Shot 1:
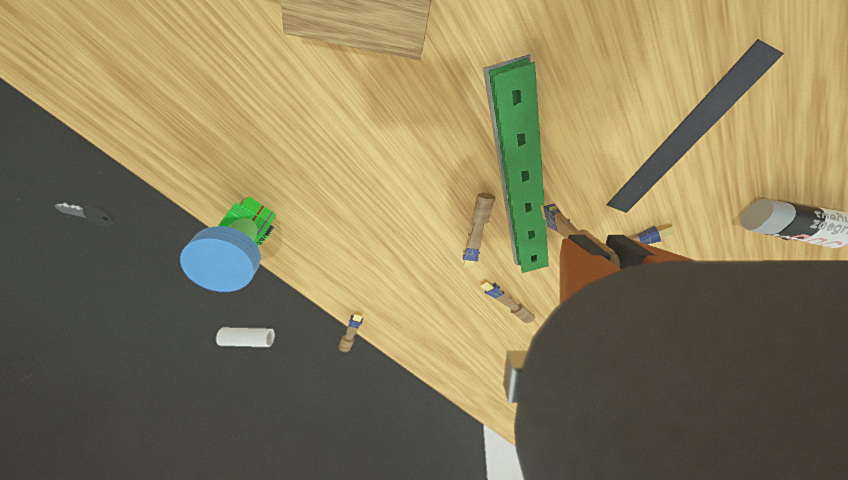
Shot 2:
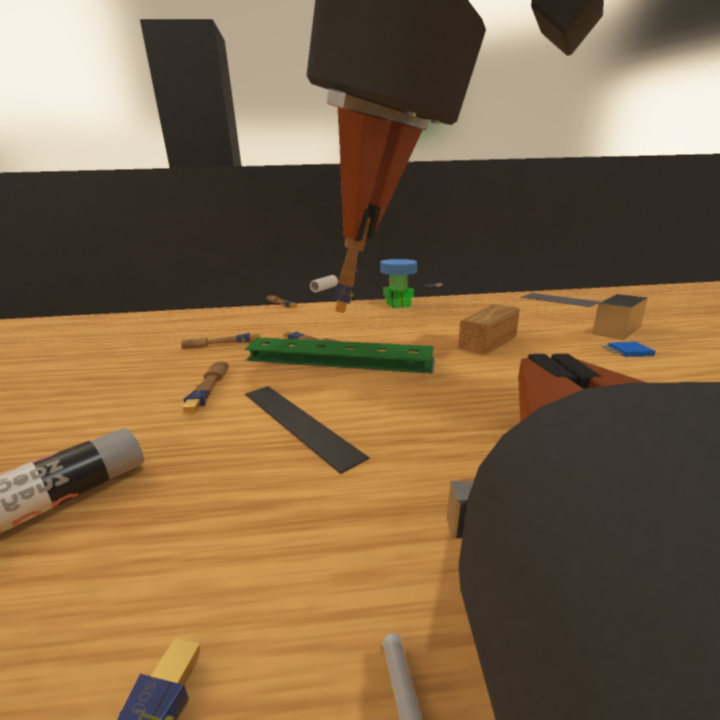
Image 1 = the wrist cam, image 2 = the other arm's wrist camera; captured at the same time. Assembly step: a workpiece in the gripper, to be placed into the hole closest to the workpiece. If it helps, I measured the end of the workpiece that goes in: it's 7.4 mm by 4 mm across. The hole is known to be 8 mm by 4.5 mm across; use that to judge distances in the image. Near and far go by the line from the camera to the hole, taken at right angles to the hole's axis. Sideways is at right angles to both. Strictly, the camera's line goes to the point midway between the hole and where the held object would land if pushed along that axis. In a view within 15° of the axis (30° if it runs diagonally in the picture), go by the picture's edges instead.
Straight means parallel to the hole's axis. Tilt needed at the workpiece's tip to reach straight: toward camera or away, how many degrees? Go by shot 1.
Toward, 16°

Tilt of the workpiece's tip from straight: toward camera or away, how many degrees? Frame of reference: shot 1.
Away, 16°

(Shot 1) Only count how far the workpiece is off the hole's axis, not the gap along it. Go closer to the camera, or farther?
Closer.

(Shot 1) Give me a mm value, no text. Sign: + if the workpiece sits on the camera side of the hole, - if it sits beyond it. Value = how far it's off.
-5.2

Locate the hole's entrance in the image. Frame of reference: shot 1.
(525, 175)

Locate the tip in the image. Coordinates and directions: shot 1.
(545, 210)

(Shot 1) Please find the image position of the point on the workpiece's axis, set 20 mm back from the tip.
(558, 222)

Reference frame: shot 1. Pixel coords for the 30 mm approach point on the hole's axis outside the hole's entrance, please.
(543, 202)

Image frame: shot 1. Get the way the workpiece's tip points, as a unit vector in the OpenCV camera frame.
[-0.01, -0.37, 0.93]

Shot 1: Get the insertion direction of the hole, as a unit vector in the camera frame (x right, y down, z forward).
[-0.09, -0.63, 0.77]

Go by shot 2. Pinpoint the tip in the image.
(339, 311)

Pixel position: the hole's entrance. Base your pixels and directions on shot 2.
(350, 347)

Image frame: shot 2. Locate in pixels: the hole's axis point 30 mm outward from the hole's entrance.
(347, 311)

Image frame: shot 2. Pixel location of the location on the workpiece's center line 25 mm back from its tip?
(346, 279)

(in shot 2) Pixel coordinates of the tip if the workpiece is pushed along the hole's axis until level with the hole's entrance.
(343, 347)

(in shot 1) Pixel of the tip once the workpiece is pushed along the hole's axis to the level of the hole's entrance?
(526, 183)
